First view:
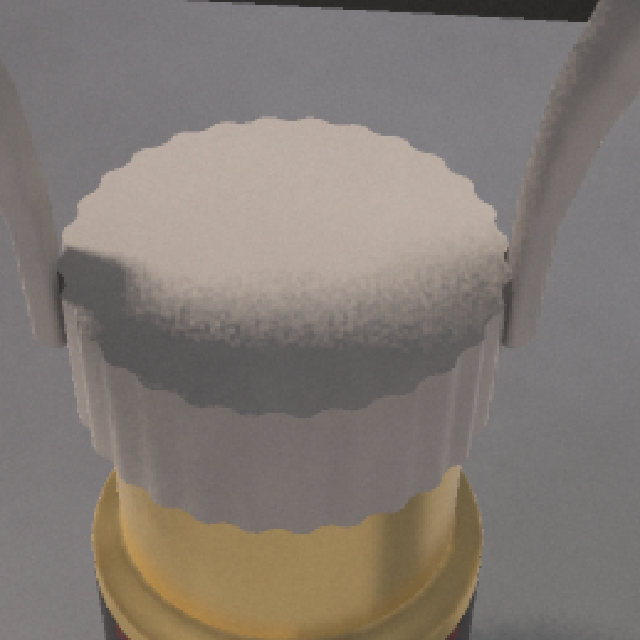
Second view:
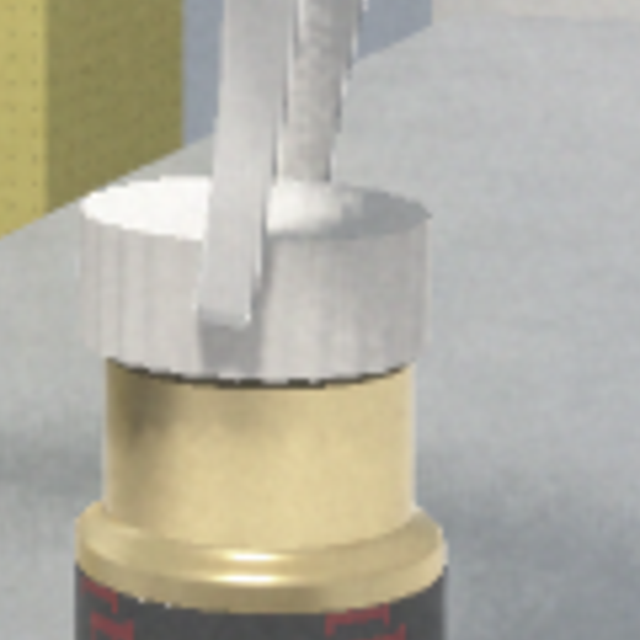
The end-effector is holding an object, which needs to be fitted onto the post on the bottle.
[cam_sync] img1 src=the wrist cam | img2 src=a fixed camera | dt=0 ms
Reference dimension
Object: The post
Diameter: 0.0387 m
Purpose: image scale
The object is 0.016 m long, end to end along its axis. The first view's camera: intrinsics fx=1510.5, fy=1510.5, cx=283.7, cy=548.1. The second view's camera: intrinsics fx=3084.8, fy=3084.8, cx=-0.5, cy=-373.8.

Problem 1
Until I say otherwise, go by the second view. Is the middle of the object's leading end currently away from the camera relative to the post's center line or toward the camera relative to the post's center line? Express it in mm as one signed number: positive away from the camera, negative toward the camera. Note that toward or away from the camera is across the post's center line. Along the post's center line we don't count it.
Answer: -0.3
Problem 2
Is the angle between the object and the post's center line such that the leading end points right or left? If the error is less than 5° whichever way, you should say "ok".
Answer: ok
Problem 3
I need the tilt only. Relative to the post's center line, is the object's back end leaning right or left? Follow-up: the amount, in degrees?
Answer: right, 1°
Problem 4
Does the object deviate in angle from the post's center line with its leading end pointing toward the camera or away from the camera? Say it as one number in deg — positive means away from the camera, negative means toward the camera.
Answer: 0
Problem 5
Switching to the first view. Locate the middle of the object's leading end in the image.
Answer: (284, 372)
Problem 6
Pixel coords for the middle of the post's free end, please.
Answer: (287, 384)
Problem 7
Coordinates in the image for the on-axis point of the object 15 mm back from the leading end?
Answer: (284, 263)
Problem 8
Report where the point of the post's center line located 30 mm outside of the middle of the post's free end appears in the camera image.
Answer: (288, 148)
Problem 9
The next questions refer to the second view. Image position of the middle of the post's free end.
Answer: (258, 346)
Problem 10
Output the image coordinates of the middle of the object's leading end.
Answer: (253, 338)
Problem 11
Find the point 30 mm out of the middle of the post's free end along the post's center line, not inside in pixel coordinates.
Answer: (258, 108)
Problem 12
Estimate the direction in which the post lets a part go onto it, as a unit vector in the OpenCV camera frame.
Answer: [0.00, 1.00, -0.01]
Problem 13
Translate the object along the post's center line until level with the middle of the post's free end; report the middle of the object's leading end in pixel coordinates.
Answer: (253, 347)
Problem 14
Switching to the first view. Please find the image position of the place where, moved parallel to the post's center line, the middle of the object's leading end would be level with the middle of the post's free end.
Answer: (284, 380)
